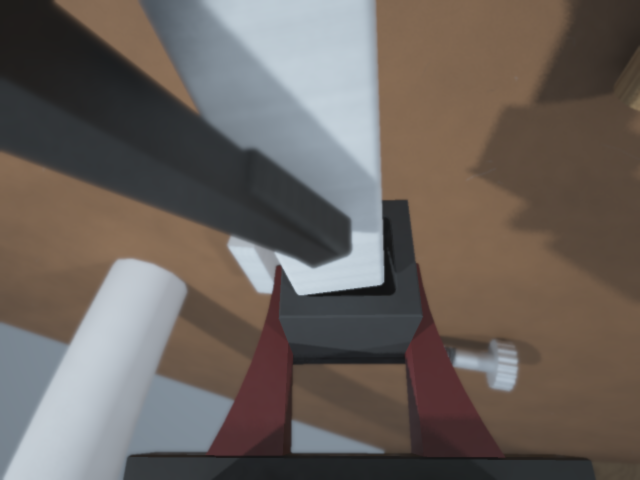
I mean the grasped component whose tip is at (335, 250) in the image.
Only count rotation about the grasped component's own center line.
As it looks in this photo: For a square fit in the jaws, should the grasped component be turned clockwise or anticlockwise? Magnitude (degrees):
5° clockwise

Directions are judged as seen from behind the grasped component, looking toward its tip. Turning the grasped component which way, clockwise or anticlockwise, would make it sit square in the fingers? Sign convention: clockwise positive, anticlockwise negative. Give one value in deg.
5
